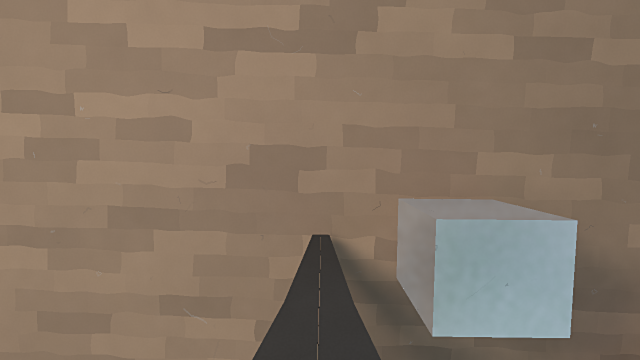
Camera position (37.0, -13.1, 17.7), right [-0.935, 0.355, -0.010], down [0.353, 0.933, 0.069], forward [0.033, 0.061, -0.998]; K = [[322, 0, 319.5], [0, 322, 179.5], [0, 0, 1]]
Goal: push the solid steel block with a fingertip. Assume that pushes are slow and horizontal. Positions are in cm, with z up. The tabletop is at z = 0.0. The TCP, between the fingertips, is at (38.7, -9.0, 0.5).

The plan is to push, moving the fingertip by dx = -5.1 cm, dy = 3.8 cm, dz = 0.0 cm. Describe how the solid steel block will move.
It slides, and turns counterclockwise by about 40° (seen from above).

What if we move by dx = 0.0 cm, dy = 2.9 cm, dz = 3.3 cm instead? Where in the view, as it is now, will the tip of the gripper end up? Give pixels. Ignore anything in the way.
(343, 319)
